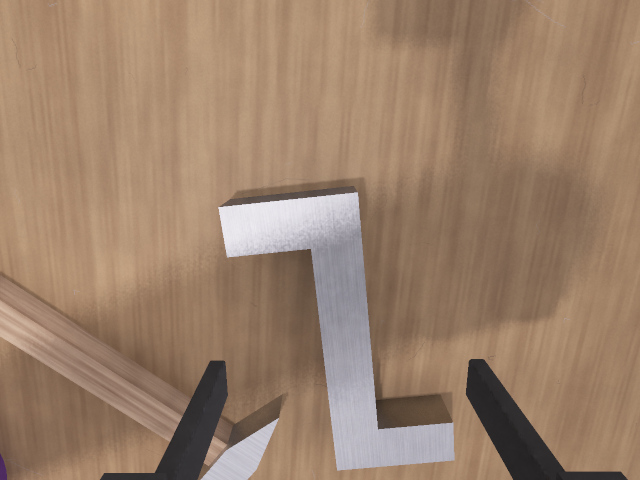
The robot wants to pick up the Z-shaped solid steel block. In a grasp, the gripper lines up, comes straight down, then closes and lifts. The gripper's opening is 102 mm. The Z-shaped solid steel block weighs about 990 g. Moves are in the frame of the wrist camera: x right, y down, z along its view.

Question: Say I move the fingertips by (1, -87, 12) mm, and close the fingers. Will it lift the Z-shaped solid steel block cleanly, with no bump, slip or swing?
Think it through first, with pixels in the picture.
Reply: Open fingertips: (236, 178) and (459, 177)
Their height above the table: 17 mm
Way in: clear.
The fingers overlap it by 7 mm from their tips.
They only catch its edge, so the first finger pushes it aside.
Answer: No
